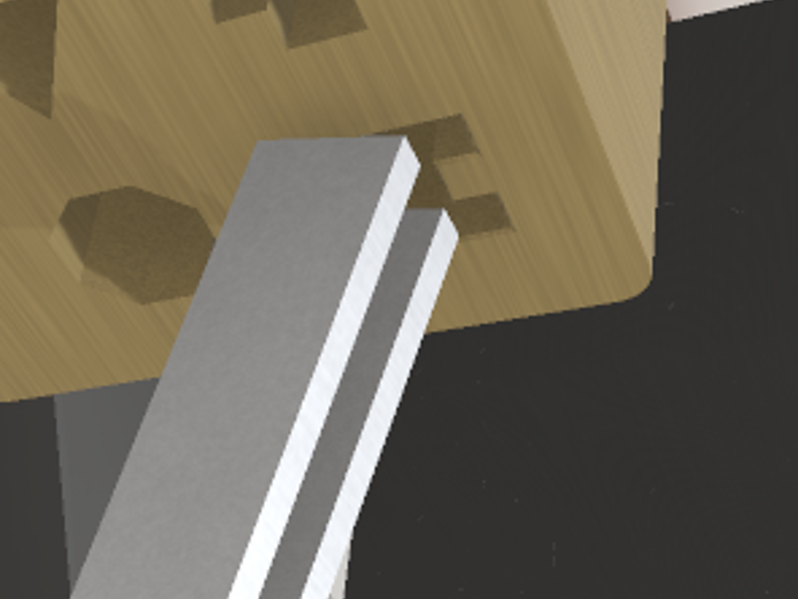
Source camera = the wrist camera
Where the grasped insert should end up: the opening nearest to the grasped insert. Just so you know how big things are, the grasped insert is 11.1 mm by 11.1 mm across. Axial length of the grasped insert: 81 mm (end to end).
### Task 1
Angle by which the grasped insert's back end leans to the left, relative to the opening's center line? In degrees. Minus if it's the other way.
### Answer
10

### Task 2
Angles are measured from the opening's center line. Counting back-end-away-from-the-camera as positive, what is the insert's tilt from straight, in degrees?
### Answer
9 degrees

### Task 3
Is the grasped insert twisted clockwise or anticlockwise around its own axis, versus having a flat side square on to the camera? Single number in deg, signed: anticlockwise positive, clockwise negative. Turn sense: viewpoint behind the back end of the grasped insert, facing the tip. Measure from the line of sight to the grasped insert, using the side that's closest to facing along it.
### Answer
34

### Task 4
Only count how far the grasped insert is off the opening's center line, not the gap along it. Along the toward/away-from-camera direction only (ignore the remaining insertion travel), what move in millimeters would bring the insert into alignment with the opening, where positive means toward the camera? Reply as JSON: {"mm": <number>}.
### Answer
{"mm": -2.8}

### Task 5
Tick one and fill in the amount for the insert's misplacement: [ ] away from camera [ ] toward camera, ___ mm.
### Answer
Toward camera, 2.8 mm

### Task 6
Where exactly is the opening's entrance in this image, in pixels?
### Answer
[404, 192]

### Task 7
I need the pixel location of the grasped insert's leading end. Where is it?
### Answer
[358, 188]

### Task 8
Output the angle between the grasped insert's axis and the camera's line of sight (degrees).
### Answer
57

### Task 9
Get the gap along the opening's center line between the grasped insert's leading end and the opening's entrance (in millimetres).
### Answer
2.7

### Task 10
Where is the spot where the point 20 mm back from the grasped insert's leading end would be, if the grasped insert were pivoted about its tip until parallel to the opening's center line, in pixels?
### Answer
[322, 416]

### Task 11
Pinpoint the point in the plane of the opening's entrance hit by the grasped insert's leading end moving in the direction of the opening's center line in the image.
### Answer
[363, 160]

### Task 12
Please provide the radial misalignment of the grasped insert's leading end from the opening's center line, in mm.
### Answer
4.2
